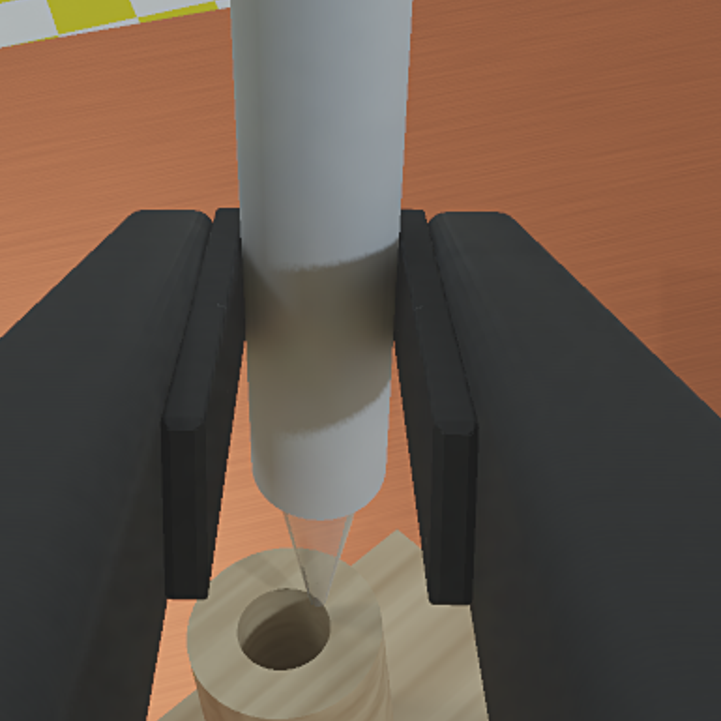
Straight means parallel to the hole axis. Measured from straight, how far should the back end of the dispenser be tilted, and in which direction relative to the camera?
5°, away from the camera
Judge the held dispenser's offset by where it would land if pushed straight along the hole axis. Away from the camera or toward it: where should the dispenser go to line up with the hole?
Toward it
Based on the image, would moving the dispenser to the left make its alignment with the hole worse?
No
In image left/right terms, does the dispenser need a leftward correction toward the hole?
Yes
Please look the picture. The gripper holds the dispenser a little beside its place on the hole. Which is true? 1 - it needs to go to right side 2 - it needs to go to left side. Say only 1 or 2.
2
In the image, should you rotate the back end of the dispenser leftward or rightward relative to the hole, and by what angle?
Leftward, 5°
